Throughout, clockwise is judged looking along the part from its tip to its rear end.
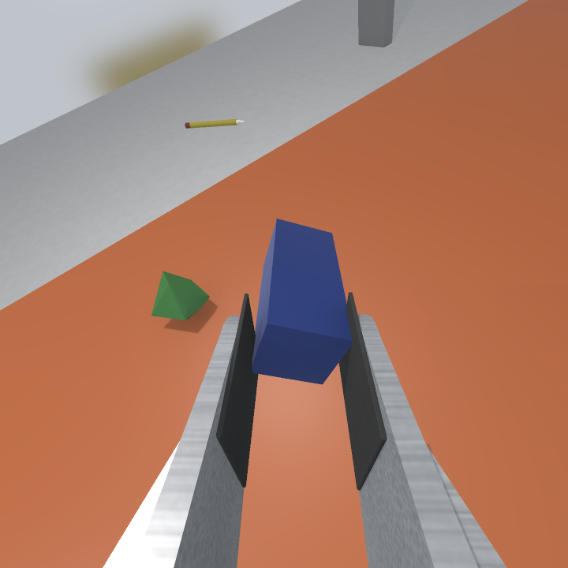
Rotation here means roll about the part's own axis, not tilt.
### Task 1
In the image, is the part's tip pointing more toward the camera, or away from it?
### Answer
Away
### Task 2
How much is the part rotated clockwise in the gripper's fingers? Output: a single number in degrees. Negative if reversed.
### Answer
-18
